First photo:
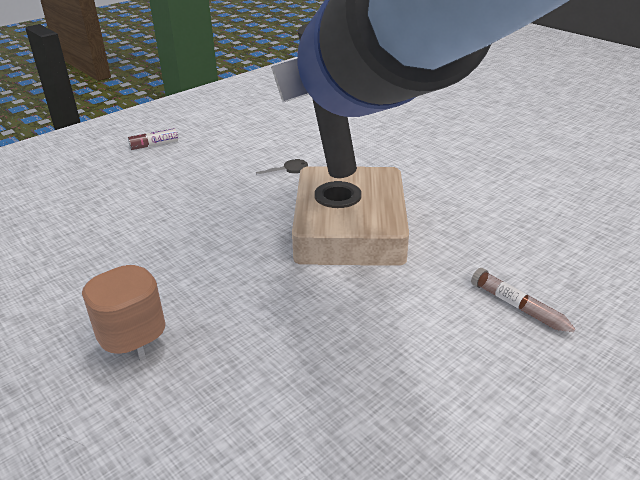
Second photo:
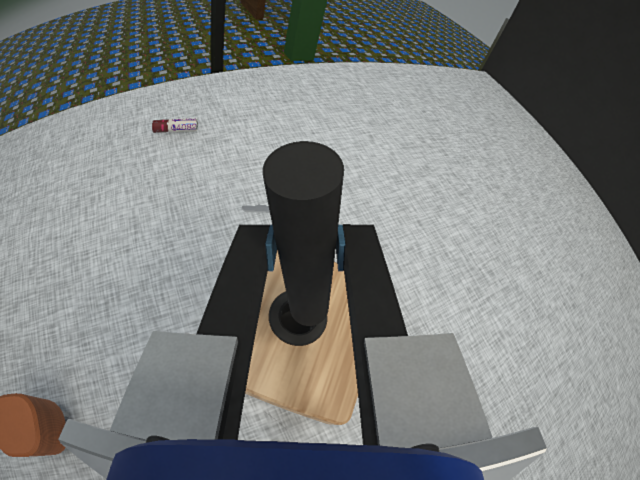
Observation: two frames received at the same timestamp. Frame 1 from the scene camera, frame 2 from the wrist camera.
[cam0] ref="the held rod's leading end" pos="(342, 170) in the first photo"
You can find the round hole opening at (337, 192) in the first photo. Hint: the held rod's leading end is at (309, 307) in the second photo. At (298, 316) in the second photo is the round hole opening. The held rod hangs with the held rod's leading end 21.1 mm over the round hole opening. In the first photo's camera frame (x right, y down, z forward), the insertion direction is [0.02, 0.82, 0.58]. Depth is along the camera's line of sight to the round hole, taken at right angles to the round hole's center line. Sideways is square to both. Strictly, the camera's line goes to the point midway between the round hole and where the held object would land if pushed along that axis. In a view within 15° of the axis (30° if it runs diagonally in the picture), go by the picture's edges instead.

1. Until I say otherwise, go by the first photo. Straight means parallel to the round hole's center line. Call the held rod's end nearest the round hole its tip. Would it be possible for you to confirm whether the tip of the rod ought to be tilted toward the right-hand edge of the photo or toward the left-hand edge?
It ought to be tilted toward the left-hand edge.
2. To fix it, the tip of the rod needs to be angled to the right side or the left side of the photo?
It needs to be angled to the left side.
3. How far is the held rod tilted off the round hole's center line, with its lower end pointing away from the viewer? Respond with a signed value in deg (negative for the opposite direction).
4.0
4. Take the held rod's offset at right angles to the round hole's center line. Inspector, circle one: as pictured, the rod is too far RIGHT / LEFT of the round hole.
Right
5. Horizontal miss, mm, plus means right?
3.8 mm
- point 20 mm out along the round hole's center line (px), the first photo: (337, 171)
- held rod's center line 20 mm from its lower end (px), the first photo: (338, 148)
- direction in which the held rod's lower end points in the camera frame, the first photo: [0.19, 0.76, 0.62]
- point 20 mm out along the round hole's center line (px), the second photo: (303, 306)
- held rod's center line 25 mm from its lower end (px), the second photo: (308, 292)
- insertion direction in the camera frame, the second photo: [-0.19, 0.51, 0.84]
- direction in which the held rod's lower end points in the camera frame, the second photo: [0.00, 0.51, 0.86]
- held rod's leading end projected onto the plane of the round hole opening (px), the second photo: (303, 318)
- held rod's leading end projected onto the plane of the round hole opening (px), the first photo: (342, 192)
